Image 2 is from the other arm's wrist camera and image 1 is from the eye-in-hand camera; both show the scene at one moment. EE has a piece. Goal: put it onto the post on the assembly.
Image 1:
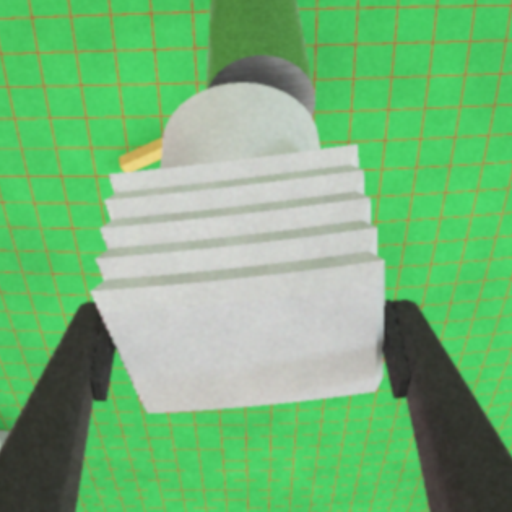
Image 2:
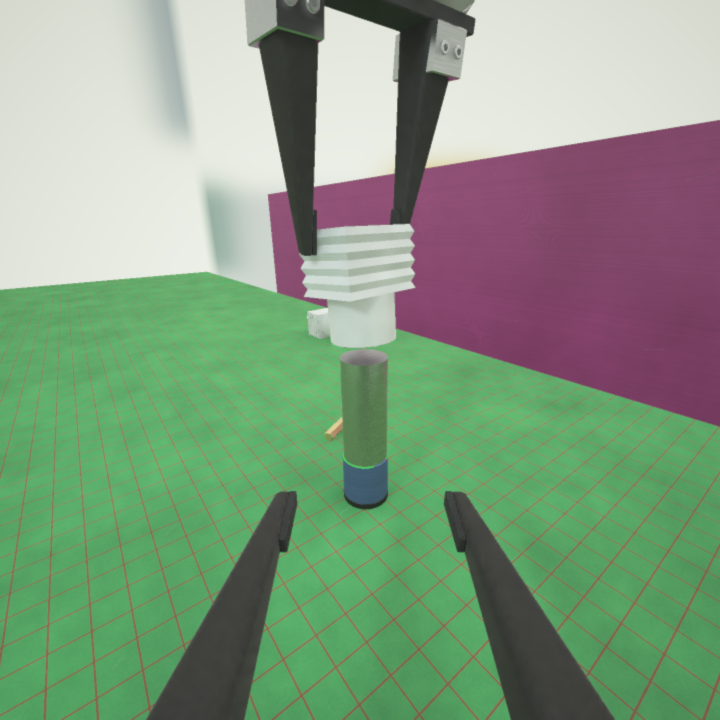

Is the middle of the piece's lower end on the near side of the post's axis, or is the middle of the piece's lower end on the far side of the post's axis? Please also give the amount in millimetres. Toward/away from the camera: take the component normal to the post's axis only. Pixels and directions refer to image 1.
far side, 6 mm
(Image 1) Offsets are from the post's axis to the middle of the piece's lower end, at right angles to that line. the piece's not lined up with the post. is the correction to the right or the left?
to the right
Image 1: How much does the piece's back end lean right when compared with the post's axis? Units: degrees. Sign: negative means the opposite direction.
0.8
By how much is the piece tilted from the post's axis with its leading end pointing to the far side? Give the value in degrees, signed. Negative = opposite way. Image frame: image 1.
-3.5
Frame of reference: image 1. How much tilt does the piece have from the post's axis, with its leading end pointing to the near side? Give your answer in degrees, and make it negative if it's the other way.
3.5
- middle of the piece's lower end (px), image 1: (240, 145)
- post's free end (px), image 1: (260, 103)
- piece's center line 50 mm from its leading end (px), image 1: (249, 337)
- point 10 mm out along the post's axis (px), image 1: (262, 129)
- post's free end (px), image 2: (363, 356)
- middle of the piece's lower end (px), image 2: (363, 338)
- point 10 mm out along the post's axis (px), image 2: (363, 337)
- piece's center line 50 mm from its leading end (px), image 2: (356, 237)
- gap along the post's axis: 7 mm
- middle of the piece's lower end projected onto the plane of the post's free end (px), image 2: (363, 351)
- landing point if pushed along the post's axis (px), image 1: (240, 126)
